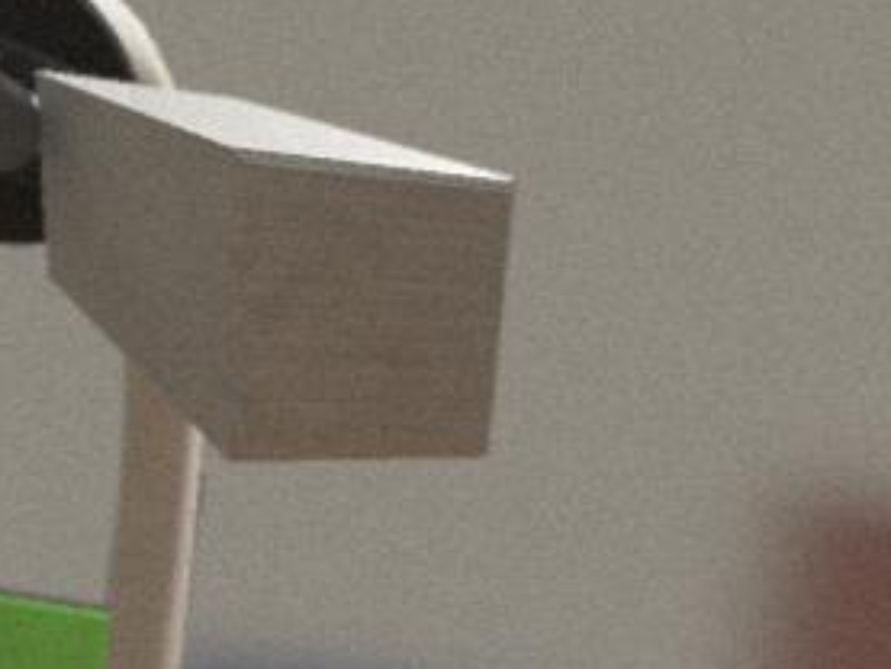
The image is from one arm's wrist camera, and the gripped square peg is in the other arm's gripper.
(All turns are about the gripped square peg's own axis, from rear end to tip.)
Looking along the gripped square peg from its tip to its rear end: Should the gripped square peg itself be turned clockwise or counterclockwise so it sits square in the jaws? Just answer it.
Clockwise
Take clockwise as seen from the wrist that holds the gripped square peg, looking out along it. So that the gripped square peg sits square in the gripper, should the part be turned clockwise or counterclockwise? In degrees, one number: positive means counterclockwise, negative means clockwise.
17
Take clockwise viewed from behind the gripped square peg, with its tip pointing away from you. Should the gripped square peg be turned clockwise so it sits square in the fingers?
No
